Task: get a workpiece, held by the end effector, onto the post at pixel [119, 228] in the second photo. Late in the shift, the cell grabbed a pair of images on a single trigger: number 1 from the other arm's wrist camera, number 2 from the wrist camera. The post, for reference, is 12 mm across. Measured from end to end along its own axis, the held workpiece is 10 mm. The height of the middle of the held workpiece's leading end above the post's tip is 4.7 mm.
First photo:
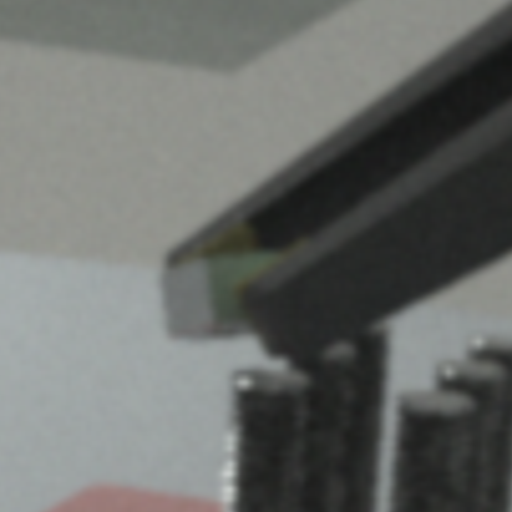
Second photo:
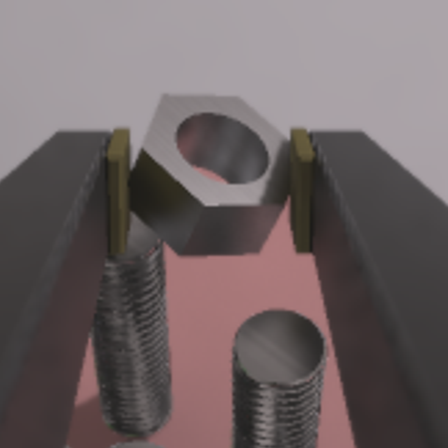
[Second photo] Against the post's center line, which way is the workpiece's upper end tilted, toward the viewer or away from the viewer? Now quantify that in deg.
Away, 1°

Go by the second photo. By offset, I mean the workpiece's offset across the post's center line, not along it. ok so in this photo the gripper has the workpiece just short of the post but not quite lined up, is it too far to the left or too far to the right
too far to the right

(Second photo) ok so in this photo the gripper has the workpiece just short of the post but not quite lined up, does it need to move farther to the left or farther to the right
farther to the left

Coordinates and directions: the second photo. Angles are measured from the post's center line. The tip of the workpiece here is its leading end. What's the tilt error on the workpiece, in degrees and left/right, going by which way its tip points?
19° left

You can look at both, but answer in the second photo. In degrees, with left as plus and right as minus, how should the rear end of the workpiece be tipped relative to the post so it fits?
+19°
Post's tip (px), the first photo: (270, 376)
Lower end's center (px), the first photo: (237, 331)
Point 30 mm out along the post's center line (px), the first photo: (279, 173)
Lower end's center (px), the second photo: (198, 200)
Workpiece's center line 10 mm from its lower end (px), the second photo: (222, 148)
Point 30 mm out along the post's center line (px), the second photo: (103, 62)
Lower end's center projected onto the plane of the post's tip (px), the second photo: (198, 223)
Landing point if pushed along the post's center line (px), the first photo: (236, 361)

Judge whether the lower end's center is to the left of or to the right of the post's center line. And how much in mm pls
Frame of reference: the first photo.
Left, 5.3 mm
